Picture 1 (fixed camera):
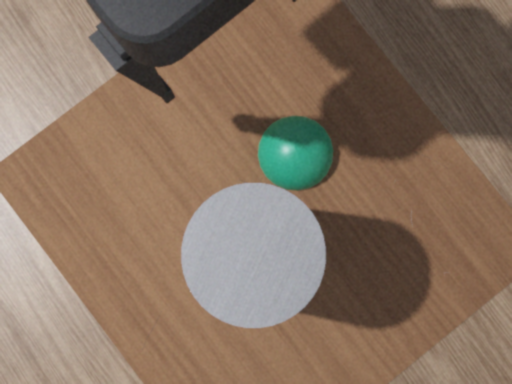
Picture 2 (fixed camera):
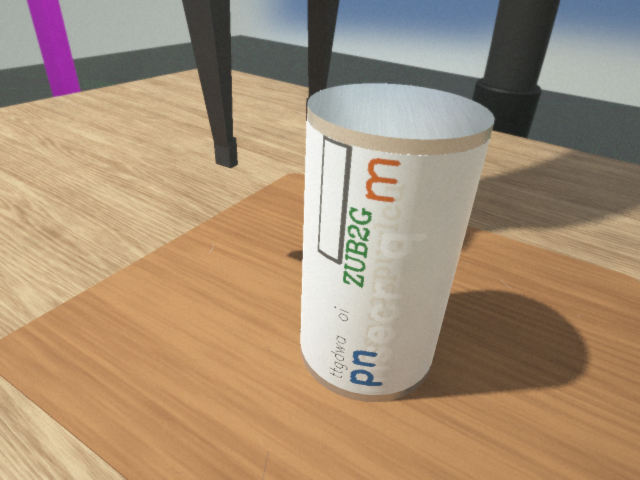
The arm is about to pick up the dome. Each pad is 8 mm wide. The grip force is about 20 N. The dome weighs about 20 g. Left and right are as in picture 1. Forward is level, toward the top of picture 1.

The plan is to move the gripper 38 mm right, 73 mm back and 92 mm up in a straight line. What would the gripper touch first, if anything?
Nothing
